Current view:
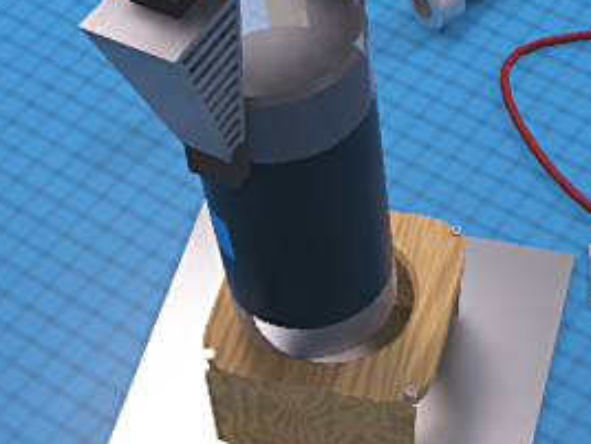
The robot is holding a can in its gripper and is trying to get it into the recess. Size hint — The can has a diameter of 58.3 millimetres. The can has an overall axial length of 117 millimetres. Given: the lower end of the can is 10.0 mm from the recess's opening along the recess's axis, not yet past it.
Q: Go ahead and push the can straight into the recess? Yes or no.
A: No. Swing the can's upper end 4° right, pivoting on its bottom. Shift the can 6.1 mm right and 8.9 mm farther from the camera. Then guide it straight in.
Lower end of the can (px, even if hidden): (315, 296)
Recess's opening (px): (332, 293)
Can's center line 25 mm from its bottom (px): (306, 248)
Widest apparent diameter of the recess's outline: 163 px
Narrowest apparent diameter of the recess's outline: 128 px
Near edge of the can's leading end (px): (319, 356)
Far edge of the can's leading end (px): (311, 239)
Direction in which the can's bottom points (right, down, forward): [0.11, 0.51, 0.86]
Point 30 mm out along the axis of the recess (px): (328, 237)
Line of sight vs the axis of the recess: 39°
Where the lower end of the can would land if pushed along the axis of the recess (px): (317, 313)
